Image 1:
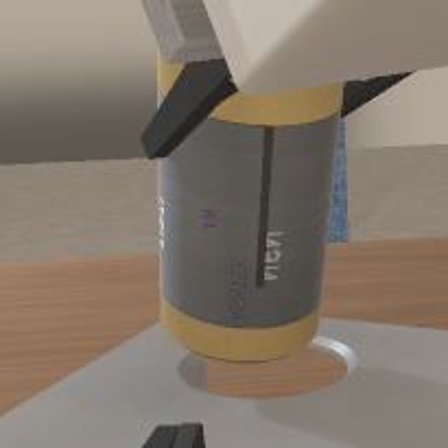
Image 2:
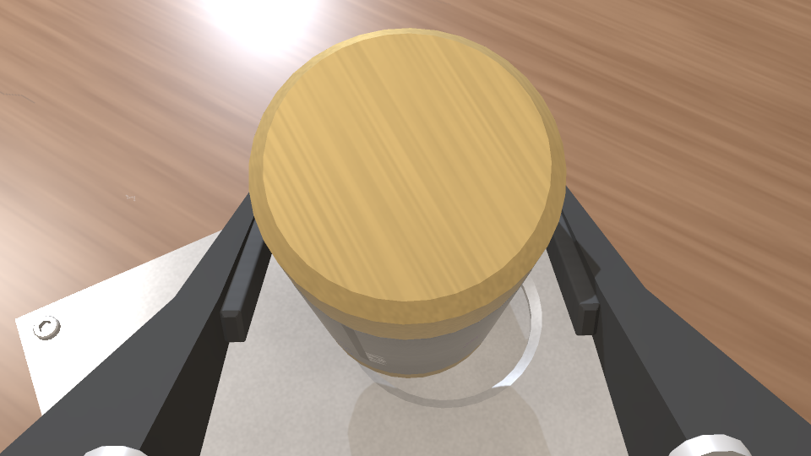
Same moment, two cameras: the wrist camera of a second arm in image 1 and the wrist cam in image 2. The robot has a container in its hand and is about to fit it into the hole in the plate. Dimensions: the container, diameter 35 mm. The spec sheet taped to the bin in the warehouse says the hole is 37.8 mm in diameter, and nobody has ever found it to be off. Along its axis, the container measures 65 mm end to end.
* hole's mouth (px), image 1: (267, 362)
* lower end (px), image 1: (240, 325)
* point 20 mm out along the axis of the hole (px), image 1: (261, 279)
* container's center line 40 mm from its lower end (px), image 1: (248, 152)
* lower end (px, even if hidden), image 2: (409, 288)
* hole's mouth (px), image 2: (442, 309)
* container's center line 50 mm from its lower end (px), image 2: (407, 205)
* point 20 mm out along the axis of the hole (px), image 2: (447, 264)
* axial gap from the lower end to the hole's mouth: 10.9 mm
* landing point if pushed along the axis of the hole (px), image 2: (408, 311)
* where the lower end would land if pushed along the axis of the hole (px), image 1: (244, 371)
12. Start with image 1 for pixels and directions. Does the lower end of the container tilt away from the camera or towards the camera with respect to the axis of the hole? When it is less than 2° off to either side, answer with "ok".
away
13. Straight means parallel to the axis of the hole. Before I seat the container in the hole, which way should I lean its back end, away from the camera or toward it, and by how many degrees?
Away from the camera, by 12 degrees.
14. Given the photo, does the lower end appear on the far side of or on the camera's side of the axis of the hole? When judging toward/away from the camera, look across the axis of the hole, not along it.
camera's side
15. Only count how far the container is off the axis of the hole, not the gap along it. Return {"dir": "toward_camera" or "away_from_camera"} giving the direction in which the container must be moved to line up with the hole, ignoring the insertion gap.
{"dir": "away_from_camera"}
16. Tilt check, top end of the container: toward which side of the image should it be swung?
Left
